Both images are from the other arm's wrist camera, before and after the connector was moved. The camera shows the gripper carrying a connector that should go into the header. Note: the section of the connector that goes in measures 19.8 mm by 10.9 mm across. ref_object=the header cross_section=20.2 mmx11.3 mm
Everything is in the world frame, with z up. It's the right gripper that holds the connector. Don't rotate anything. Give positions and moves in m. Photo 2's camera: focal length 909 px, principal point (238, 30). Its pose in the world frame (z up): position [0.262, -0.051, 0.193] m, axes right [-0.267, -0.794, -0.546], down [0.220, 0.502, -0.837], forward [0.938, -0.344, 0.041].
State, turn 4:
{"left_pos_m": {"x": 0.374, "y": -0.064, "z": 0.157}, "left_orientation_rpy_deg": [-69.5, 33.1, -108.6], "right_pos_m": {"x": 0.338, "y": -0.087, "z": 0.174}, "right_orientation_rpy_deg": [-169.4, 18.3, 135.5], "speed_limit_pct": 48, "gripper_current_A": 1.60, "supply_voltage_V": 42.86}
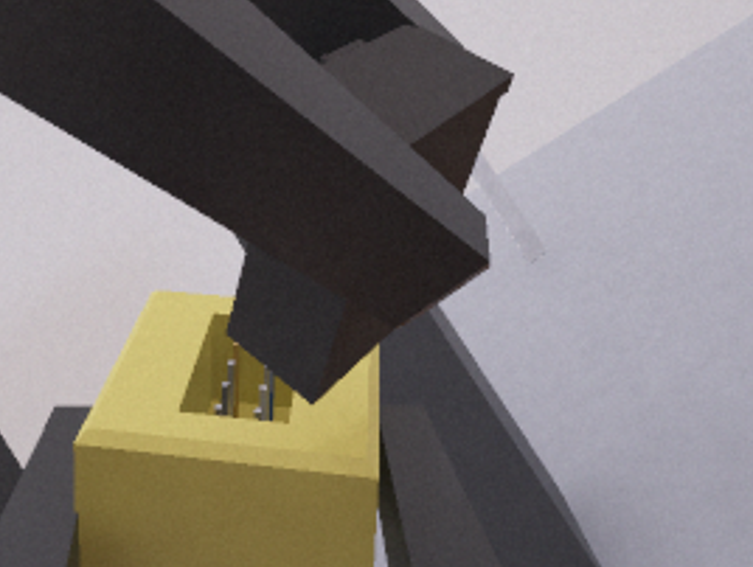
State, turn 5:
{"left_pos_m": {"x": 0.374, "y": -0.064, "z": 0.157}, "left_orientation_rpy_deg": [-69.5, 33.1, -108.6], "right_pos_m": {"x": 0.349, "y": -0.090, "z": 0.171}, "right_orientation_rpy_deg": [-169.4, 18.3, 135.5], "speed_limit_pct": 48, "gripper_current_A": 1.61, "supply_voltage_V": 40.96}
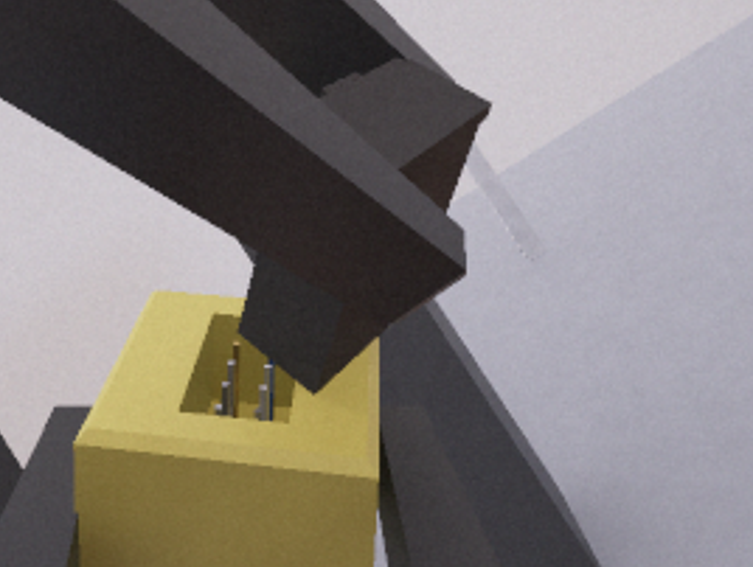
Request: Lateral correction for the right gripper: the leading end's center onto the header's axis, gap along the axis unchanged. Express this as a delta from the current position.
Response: {"x": -0.001, "y": 0.009, "z": 0.004}

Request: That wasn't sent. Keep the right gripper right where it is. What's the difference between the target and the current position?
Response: {"x": 0.000, "y": 0.000, "z": 0.000}
